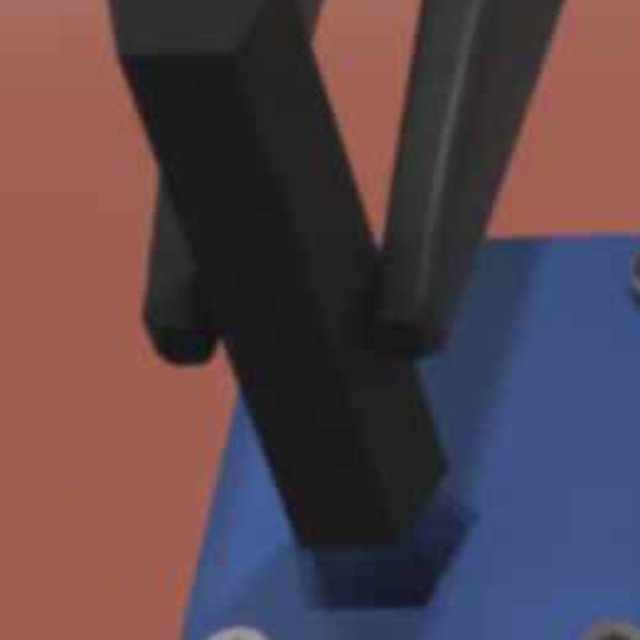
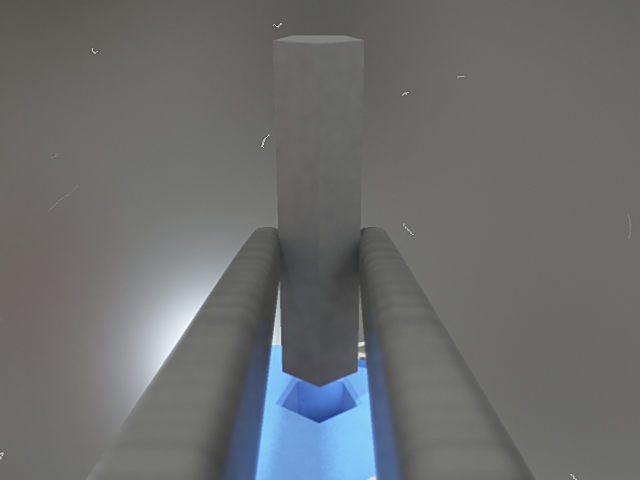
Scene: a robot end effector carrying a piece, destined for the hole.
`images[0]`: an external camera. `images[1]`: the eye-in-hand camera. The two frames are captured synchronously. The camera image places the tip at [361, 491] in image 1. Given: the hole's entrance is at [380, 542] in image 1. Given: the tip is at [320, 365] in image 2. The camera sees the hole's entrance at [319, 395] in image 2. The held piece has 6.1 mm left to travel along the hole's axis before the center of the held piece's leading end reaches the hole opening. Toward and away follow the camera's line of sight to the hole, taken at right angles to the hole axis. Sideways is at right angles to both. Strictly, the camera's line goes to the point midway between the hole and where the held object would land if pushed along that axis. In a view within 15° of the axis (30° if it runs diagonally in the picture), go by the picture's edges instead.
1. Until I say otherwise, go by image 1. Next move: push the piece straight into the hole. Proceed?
Yes. It's lined up and straight, so guide it straight in.

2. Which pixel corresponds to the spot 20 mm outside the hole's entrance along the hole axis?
[321, 374]

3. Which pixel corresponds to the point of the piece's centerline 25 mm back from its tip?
[286, 273]

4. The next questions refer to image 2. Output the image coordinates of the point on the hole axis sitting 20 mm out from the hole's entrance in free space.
[319, 291]

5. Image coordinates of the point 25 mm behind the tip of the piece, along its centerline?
[319, 227]

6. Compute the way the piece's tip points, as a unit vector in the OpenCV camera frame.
[0.00, 0.93, 0.36]

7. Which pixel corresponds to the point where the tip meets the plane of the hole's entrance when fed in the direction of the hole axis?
[320, 395]

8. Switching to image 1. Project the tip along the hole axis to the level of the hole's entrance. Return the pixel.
[379, 541]

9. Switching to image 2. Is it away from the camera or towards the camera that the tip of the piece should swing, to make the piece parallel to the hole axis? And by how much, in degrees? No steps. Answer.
0.1° away

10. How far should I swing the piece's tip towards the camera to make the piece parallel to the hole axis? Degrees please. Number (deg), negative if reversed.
-0.1
